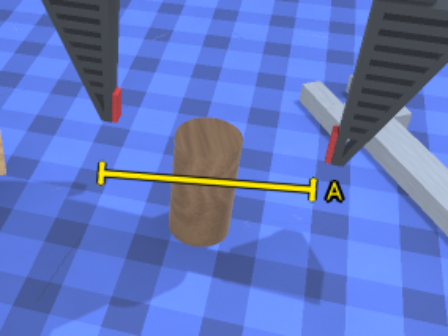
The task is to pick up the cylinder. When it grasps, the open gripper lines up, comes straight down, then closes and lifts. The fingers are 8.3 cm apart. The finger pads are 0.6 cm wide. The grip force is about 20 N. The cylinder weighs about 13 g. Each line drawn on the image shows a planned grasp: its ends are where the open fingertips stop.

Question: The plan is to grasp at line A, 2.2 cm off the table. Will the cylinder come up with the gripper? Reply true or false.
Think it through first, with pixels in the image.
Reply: Open fingertips: [101, 173] and [312, 189]
Way in: clear.
The fingers overlap it by 2.4 cm from their tips.
Width at the pads: 2.4 cm
Once gripped, the pads press on it head-on.
Weight: about 13 g
Center of mass: [203, 183], 0.2 cm horizontally from the middle of where it's gripped
The pads can hold that.
Answer: true
